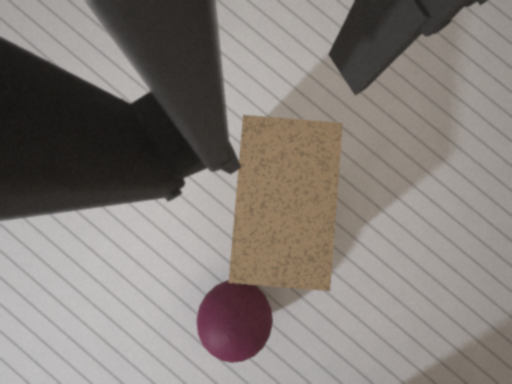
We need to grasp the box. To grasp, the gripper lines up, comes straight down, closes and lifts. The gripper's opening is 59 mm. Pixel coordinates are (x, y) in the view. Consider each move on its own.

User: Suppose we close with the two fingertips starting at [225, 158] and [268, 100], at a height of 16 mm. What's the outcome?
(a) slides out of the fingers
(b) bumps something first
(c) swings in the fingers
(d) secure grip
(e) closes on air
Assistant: a

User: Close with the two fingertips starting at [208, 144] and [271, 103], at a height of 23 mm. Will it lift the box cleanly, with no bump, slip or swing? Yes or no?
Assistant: No
